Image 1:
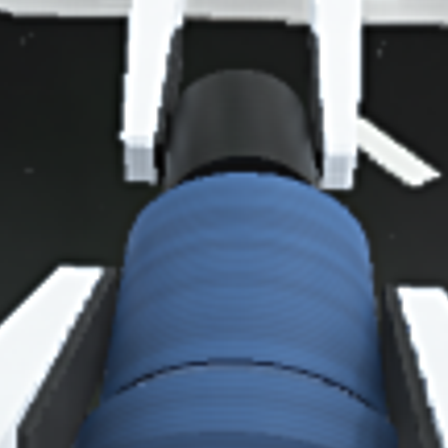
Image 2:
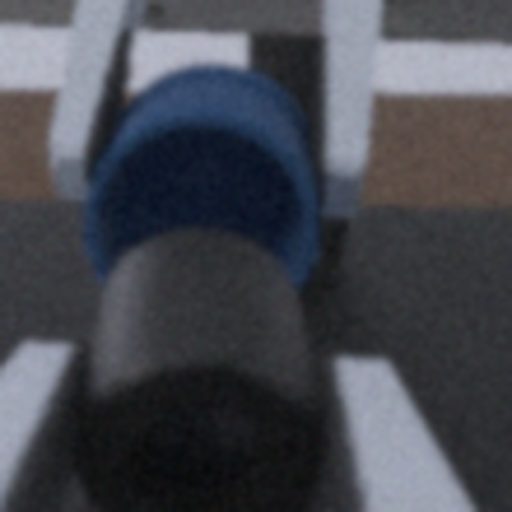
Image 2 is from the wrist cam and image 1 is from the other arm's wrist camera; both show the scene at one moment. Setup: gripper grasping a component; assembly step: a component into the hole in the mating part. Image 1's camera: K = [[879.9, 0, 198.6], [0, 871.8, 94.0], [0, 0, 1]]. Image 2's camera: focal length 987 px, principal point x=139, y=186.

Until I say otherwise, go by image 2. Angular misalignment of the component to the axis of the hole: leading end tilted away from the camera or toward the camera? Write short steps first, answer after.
Leading end at x=199, y=319
20 mm back along its center line: x=199, y=450
If it were straight, that would be at x=186, y=416
The difference has a component of 33.1 px away from the camera
At about 11.78 px/mm, that's 33.1 / 11.78 = 2.8 mm
Its back end leans asin(2.8 / 20) = 8° that way, so its leading end points toward the camera
Answer: toward
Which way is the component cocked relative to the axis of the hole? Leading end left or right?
left
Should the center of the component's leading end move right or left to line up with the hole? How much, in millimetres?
1.4 mm left
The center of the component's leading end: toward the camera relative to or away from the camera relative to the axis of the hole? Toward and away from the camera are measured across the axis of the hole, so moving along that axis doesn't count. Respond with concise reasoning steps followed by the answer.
Image 2: leading end at x=199, y=319, hole at x=199, y=228
Image 1: leading end at x=242, y=223, hole at x=247, y=257
Let g be the gap along the axis, d the offset away from image 2's camera, and s the offset to the right in image 2
s ≈ 1.4 mm
In image 2 it looks 8.6 mm out along the axis: 0.29 g + 0.96 d - 0.02 s = 8.6
In image 1 it looks 4.0 mm out along the axis: 0.75 g - 0.66 d - 0.08 s = 4.0
Solving: g = 10.6 mm, d = 5.8 mm
Answer: away
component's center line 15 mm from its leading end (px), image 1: x=239, y=154
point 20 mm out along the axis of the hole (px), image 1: x=251, y=134
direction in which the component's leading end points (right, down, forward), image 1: [-0.02, 0.49, -0.87]
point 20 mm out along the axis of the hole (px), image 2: x=187, y=294
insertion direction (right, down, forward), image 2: [0.11, -0.24, 0.96]
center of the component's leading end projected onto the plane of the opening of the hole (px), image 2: x=205, y=282
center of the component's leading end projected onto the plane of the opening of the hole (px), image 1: x=239, y=294
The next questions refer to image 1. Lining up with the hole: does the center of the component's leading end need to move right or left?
right
